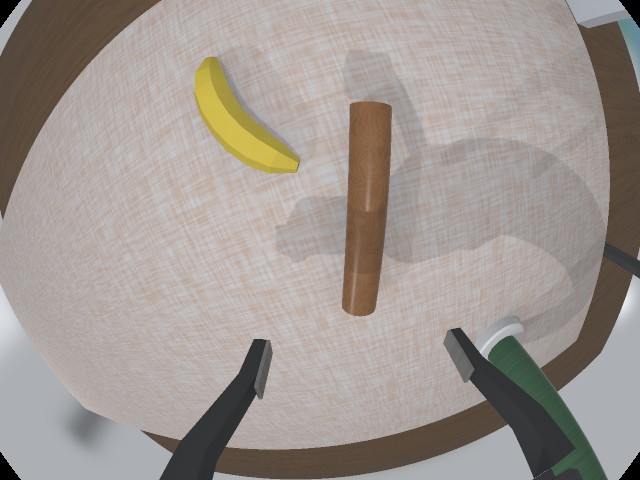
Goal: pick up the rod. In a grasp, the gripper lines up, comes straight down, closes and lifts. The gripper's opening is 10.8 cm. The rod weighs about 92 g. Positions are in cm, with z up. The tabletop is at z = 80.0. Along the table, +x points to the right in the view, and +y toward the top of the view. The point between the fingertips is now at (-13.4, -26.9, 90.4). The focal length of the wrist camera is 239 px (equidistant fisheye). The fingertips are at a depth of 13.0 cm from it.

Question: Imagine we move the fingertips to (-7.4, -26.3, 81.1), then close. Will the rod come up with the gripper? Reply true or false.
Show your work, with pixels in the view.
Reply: Open fingertips: (355, 269) and (458, 264)
Their height above the table: 1.1 cm
Way in: a finger hits the rod at (357, 285).
Answer: false

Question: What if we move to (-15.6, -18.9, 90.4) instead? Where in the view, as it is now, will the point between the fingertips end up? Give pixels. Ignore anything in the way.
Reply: (327, 208)

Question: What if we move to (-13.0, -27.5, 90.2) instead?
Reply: (367, 350)

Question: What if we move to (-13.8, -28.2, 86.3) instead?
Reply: (348, 320)

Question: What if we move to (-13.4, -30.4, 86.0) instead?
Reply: (351, 338)
